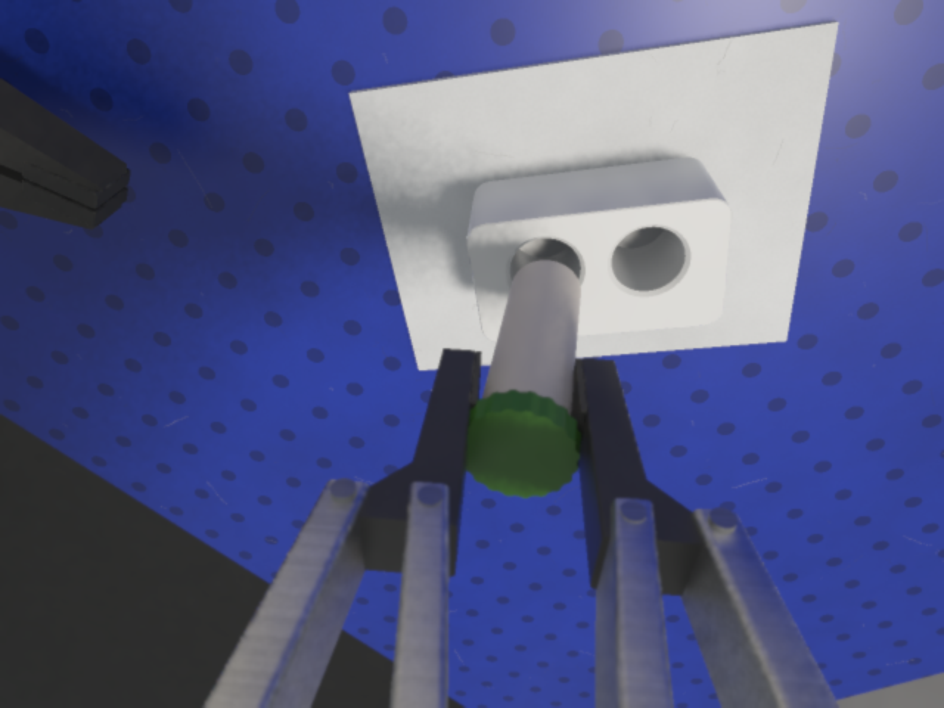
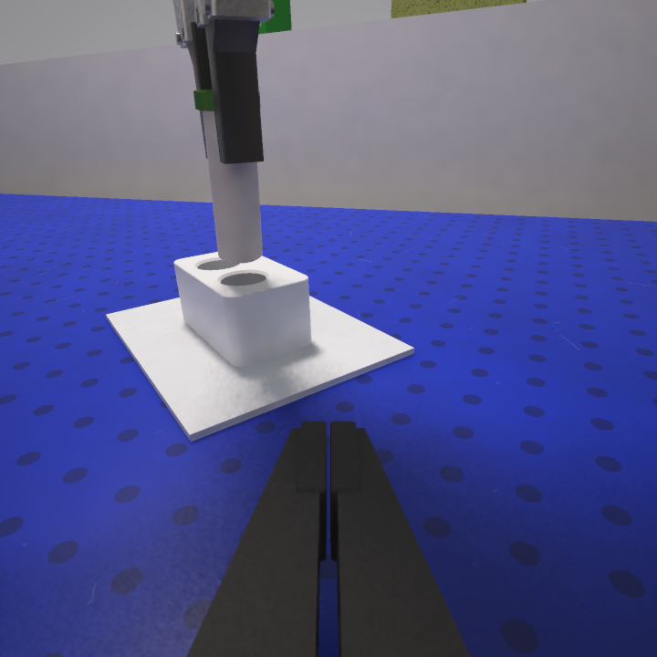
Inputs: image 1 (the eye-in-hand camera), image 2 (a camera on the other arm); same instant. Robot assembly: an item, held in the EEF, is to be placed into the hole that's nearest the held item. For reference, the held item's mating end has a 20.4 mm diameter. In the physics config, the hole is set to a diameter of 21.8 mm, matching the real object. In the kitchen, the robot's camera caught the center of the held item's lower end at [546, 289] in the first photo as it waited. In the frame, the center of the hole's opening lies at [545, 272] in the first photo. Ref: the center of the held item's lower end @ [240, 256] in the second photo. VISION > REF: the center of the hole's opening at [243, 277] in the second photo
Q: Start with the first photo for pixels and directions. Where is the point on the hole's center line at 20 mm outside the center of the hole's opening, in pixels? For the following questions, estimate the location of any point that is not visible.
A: [546, 307]
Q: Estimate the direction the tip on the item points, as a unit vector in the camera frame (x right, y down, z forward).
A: [0.18, -0.58, 0.79]
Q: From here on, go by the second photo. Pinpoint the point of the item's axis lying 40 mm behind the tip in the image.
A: [233, 166]
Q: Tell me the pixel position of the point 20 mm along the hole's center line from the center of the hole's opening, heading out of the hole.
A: [238, 235]
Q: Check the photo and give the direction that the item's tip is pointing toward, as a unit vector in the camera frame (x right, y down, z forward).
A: [-0.01, 0.86, 0.50]
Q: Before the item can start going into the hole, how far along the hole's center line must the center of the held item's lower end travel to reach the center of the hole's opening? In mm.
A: 10 mm
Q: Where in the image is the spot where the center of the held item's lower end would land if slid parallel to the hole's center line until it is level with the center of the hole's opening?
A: [243, 277]
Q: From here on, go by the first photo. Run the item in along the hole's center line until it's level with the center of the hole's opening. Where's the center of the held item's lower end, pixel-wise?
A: [545, 272]
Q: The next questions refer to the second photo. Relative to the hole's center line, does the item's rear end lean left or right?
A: Right
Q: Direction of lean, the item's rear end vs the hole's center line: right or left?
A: Right
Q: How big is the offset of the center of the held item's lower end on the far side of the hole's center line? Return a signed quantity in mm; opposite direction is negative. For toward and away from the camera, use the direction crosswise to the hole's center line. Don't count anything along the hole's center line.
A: 0
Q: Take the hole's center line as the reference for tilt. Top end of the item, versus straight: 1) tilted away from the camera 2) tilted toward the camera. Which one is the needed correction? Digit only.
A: 1
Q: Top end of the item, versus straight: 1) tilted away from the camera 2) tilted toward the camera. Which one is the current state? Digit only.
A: 2
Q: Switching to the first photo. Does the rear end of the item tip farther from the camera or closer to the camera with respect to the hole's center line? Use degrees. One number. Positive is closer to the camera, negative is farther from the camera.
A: 0.7
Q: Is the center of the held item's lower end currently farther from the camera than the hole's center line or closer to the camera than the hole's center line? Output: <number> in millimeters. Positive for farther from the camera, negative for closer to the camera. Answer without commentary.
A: 0
